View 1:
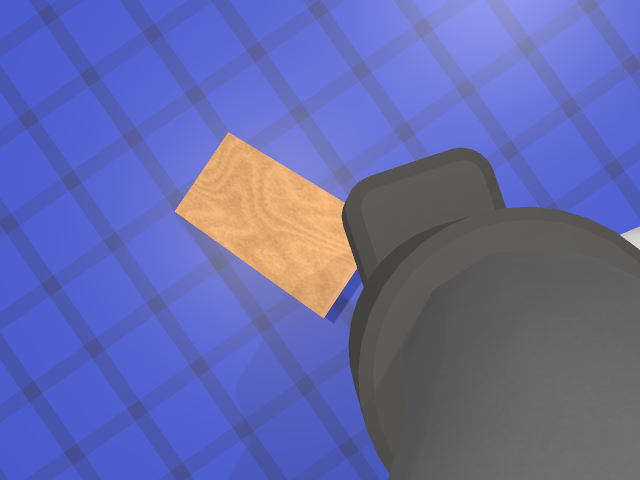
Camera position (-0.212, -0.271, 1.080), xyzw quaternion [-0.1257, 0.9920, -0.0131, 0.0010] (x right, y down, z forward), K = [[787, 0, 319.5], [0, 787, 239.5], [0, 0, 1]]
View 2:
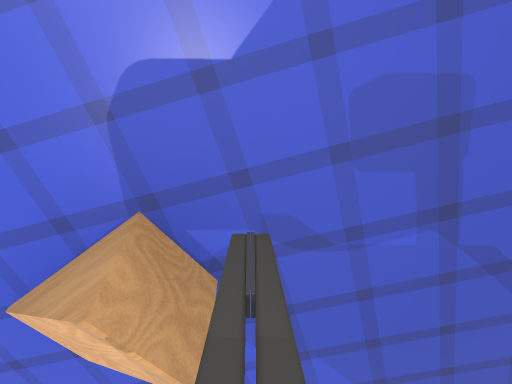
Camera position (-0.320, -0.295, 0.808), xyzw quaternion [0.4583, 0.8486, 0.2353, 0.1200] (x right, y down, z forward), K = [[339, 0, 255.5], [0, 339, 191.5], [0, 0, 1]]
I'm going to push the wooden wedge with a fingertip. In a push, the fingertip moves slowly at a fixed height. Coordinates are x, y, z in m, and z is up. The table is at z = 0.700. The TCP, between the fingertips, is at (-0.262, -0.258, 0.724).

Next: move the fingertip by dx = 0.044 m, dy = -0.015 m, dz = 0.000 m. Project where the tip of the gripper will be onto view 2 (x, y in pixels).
(148, 306)

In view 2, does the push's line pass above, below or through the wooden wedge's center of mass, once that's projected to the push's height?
Through it

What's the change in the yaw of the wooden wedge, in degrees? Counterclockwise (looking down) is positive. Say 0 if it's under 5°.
0

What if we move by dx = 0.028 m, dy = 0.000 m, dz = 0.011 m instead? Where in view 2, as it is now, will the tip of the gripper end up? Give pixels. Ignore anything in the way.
(202, 321)

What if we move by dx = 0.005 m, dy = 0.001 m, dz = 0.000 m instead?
(244, 255)

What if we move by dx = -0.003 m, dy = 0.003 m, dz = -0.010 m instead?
(262, 222)

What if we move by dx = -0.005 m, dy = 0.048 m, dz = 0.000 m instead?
(374, 291)
